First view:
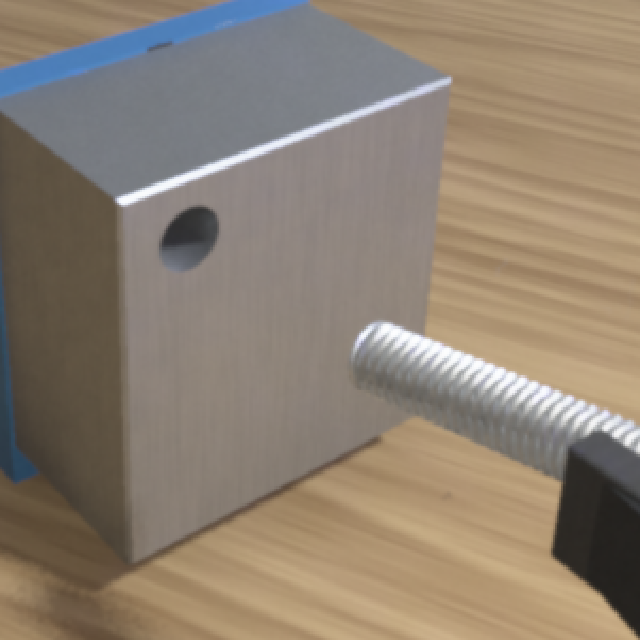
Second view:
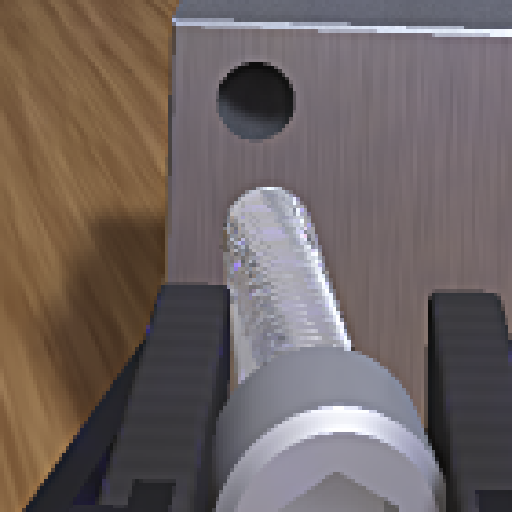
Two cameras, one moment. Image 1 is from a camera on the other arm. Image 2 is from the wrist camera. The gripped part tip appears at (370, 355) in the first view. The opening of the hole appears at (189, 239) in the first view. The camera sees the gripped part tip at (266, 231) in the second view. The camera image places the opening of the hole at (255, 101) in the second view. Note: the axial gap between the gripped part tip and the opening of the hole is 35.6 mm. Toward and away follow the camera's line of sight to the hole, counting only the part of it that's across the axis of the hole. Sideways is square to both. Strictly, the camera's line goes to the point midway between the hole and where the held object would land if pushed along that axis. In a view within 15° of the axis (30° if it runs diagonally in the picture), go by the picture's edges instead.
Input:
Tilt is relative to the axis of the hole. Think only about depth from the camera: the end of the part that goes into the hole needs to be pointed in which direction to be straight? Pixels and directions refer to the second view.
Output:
Toward the camera

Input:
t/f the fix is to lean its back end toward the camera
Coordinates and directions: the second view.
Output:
false

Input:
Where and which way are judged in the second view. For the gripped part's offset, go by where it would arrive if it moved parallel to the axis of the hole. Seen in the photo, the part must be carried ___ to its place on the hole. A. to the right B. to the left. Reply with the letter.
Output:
B

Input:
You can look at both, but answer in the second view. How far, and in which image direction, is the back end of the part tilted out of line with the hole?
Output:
7° to the right

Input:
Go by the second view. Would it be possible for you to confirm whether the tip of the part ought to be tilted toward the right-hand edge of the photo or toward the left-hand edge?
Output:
It ought to be tilted toward the right-hand edge.

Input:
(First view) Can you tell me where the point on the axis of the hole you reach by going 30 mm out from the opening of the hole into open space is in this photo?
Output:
(321, 338)

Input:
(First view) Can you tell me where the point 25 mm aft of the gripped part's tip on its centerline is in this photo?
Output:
(529, 423)

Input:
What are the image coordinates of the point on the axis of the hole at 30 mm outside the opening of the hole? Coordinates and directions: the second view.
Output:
(236, 198)

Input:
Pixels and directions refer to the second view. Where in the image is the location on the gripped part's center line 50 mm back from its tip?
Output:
(320, 480)

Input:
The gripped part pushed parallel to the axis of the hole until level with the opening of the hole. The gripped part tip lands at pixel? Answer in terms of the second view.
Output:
(282, 109)

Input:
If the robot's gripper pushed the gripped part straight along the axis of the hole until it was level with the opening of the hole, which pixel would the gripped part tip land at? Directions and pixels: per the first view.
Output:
(210, 236)
